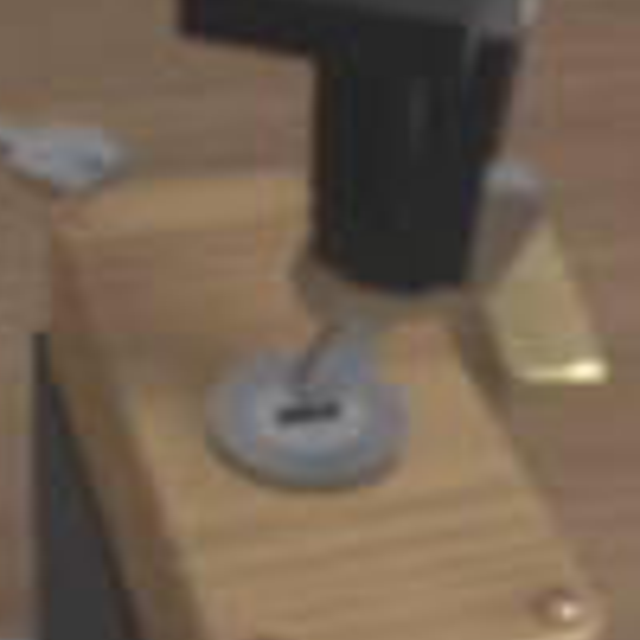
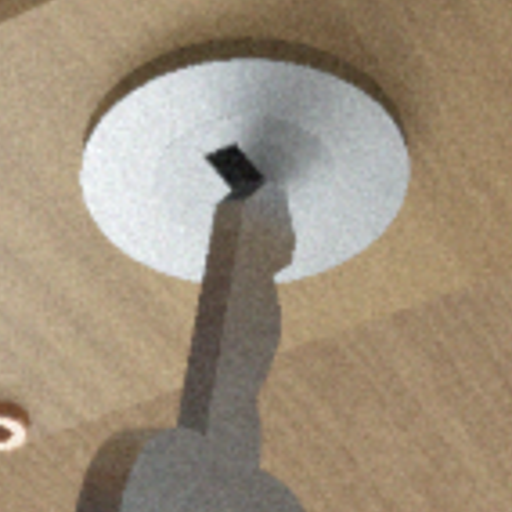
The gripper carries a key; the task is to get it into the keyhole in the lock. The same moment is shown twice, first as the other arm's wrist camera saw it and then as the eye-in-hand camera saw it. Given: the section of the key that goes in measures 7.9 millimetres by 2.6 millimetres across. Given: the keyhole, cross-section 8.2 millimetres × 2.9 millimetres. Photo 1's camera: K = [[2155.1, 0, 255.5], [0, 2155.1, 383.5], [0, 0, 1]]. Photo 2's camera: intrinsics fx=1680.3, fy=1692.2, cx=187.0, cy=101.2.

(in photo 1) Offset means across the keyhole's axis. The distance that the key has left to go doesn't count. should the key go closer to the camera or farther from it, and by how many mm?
closer to the camera, 1 mm
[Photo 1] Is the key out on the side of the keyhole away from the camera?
Yes
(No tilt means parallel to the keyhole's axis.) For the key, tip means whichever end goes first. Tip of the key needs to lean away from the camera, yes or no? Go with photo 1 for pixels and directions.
No
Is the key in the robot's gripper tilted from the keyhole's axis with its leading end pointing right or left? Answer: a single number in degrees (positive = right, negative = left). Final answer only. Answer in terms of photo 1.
-18
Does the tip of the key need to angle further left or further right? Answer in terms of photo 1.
Further right
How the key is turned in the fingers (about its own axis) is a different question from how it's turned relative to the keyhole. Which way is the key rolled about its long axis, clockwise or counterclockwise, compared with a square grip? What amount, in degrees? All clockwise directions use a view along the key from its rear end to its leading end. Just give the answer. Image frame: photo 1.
counterclockwise, 33°
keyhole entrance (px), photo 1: (308, 413)
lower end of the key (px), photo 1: (310, 402)
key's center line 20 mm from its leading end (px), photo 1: (371, 310)
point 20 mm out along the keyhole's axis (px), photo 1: (320, 285)
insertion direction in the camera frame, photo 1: [-0.06, 0.77, 0.64]
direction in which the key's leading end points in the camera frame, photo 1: [-0.33, 0.54, 0.77]
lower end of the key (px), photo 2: (263, 187)
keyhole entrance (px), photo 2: (245, 180)
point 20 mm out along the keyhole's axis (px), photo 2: (252, 397)
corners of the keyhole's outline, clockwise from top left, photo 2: (201, 155), (235, 141), (286, 205), (254, 218)
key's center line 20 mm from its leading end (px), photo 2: (221, 445)
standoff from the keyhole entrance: 1 mm
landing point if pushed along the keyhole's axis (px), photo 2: (263, 179)
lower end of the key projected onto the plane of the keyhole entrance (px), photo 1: (310, 406)
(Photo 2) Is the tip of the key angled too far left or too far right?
Too far right
